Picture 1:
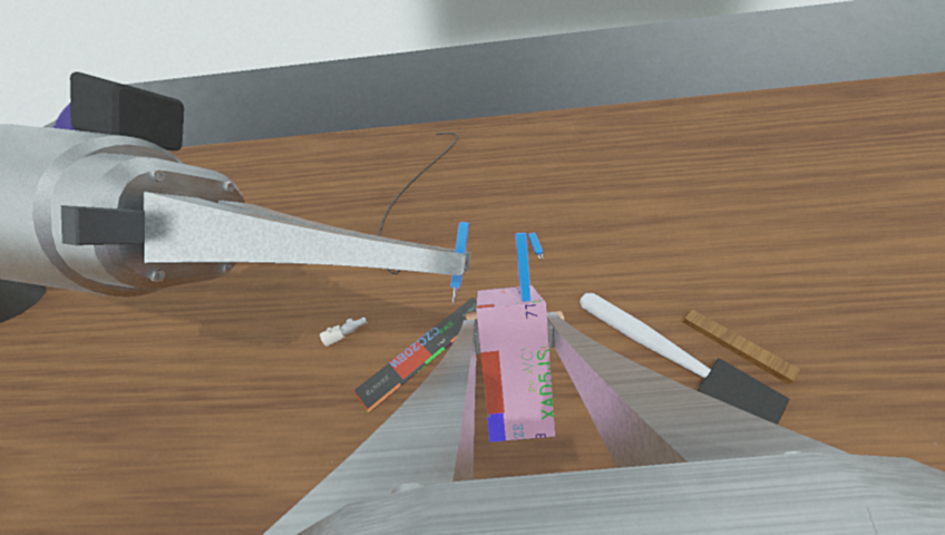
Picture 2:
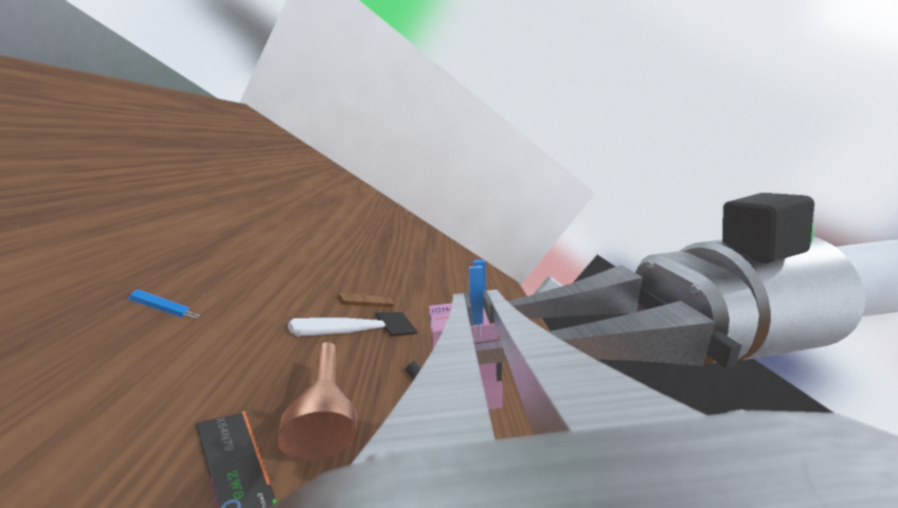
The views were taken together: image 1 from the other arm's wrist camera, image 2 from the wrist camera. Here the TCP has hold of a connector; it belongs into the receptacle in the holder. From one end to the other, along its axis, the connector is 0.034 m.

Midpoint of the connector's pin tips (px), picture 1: [453, 301]
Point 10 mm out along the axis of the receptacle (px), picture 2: [449, 293]

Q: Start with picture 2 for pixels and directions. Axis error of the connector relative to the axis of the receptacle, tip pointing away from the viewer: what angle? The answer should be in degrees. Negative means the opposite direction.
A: -14.6
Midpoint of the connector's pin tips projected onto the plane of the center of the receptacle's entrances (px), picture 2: [476, 338]

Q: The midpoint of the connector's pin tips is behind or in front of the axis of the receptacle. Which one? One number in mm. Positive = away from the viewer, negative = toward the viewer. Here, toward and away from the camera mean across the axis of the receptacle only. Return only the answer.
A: -29
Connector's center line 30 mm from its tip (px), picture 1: [463, 231]
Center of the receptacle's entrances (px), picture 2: [450, 309]

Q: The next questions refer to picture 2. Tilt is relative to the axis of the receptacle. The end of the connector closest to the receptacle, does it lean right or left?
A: It leans left.

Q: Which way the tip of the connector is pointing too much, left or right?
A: It points too much to the left.
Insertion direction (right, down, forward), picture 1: [0.10, 0.98, 0.15]
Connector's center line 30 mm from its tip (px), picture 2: [476, 274]

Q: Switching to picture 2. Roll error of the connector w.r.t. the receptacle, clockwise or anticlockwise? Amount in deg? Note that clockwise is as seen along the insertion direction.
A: Hard to tell from this view: somewhere between 34.0° clockwise and 5.0° anticlockwise. A closer look or another angle would help.
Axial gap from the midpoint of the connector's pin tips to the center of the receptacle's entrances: 0 mm
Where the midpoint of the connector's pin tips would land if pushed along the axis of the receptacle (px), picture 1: [453, 302]

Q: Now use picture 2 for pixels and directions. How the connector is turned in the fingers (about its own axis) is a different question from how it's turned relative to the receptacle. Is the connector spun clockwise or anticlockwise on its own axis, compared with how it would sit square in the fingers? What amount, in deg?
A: Hard to tell from this view: probably between 10.0° clockwise and 29.0° anticlockwise. A closer look or another angle would help.
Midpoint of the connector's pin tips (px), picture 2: [476, 337]
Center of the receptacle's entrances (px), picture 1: [521, 291]
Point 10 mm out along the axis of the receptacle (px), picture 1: [519, 270]

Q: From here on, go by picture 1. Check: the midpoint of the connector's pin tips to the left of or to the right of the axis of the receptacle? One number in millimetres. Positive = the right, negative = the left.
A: -30
